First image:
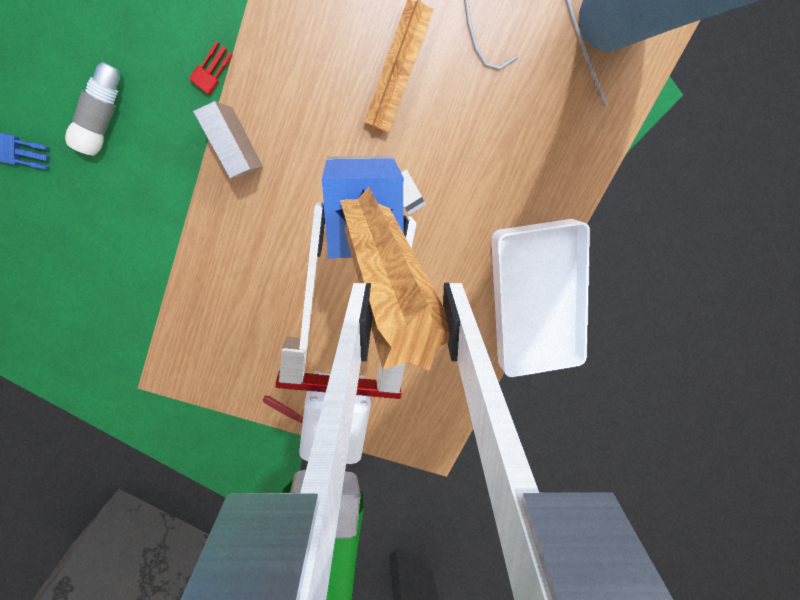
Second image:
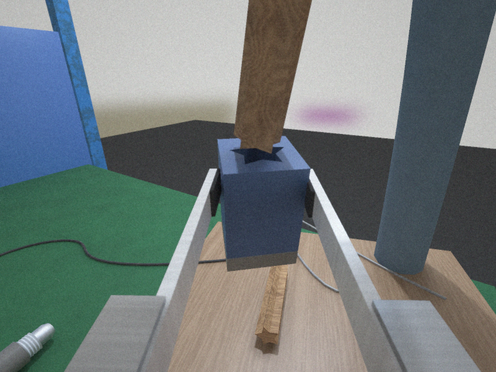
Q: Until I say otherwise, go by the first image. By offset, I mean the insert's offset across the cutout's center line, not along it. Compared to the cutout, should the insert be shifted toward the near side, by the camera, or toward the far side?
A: Toward the far side, 5.6 mm.
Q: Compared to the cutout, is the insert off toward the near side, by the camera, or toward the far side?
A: Toward the near side, 5.6 mm.
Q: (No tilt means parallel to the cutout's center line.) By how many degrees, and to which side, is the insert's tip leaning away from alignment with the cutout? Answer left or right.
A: 6 degrees, left
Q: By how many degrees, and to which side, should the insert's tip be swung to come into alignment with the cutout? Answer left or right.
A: 6 degrees, right
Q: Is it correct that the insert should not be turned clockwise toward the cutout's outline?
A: Yes
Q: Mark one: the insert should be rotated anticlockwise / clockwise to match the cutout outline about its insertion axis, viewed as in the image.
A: anticlockwise
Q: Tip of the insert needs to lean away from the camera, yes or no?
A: Yes
